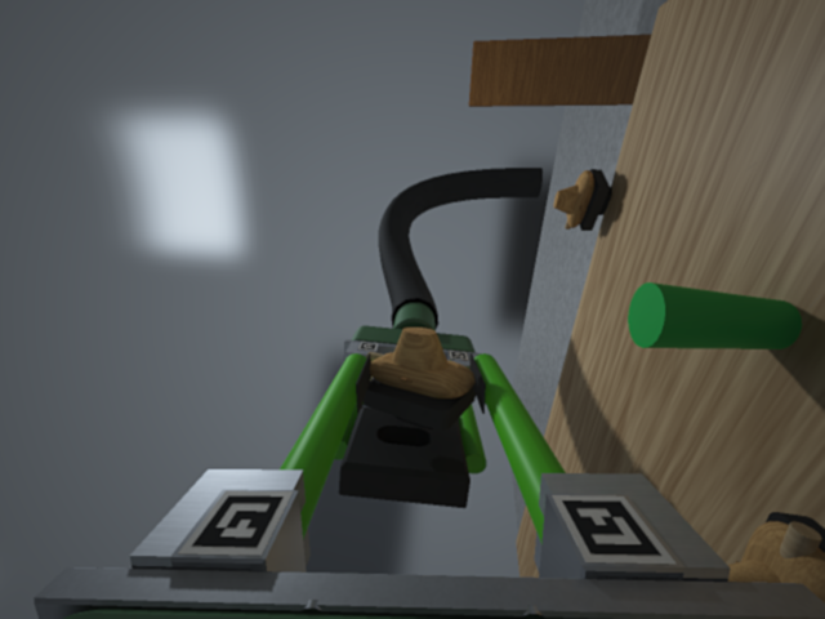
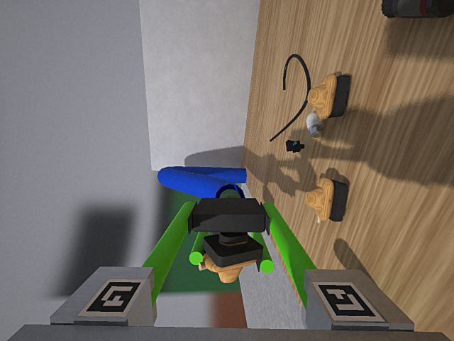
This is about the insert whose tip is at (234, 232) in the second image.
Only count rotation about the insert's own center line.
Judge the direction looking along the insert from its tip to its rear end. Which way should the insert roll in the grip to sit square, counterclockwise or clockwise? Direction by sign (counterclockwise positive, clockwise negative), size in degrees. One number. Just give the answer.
-30
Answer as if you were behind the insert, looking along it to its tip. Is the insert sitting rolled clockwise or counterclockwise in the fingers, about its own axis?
clockwise
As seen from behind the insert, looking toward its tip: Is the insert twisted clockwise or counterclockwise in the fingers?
clockwise
